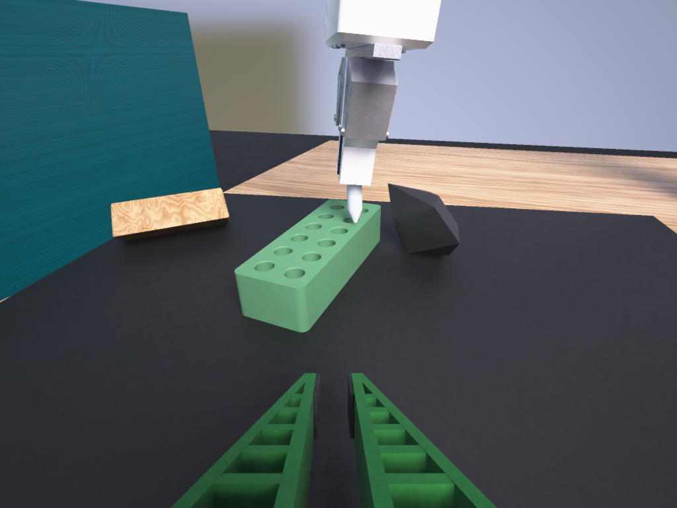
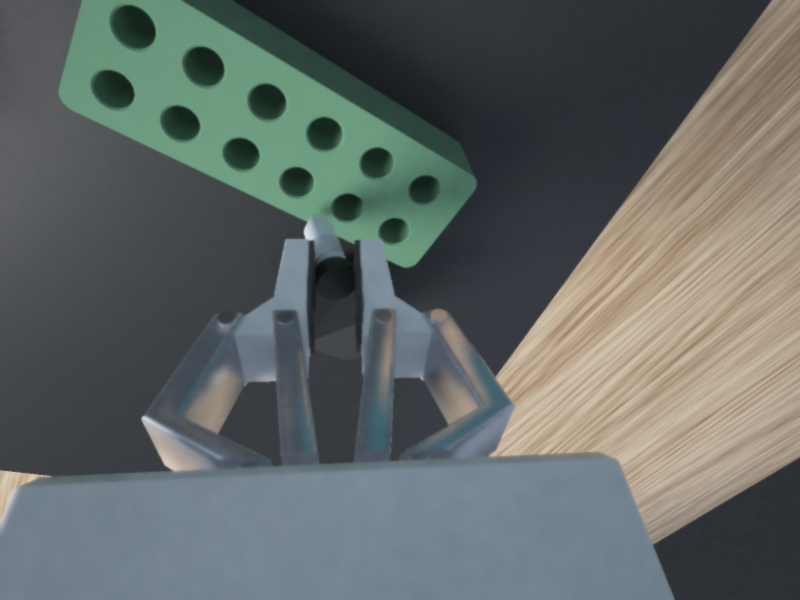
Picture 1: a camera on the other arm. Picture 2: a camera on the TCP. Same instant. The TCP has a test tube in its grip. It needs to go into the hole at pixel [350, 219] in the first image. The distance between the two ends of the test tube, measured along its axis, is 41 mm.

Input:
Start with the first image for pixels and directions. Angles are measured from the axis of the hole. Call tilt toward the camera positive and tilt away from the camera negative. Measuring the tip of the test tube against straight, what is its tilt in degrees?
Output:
+11°
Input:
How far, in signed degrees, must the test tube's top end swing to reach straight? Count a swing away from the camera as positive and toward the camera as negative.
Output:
-11°
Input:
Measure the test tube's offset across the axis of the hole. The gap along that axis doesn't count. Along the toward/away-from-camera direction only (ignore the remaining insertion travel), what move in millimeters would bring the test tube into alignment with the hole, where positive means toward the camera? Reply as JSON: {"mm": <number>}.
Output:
{"mm": -12}
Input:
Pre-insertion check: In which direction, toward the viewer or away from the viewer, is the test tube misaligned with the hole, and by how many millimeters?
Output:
Toward the viewer, 12 mm
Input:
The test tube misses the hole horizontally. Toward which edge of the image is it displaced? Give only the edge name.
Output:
right
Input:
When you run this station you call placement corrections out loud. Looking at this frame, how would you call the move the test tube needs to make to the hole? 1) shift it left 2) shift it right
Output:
1
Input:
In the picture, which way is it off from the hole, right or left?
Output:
right
